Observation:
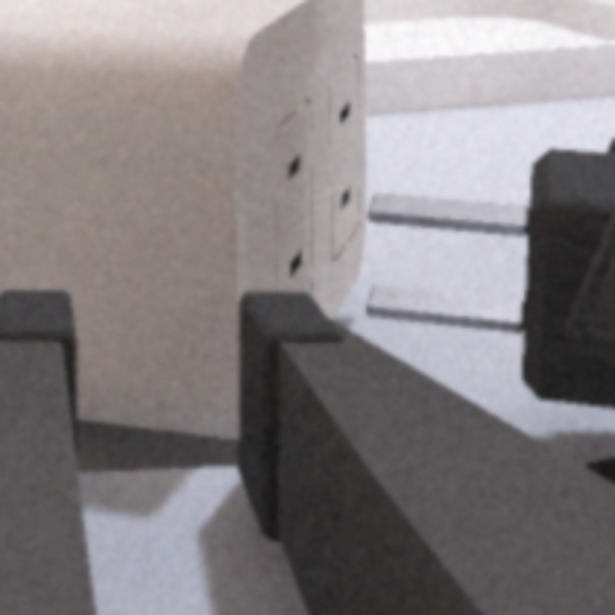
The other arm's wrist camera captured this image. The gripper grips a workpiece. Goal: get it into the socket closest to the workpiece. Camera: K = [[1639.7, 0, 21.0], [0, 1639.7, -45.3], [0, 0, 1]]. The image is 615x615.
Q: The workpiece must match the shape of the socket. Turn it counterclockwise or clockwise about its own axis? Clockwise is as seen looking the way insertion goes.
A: clockwise

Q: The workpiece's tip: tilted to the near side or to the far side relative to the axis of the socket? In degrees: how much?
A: near side, 4 deg

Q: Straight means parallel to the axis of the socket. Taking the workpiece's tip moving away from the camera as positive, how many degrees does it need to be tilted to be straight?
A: 4°

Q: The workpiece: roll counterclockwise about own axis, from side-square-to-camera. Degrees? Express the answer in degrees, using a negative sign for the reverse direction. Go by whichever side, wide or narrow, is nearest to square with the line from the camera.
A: 24

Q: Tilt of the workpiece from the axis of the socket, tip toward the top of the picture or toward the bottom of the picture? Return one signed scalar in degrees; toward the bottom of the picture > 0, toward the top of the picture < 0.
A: -1

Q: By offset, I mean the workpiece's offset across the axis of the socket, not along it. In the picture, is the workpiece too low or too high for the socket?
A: It's too low in the picture.

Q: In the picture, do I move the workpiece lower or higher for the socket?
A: Move it higher in the picture.
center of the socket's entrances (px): [294, 215]
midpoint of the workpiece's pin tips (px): [369, 254]
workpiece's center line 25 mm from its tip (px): [578, 274]
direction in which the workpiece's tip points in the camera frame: [-0.95, -0.04, 0.31]
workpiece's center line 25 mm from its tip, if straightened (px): [578, 270]
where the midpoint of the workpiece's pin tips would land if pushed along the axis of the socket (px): [295, 248]
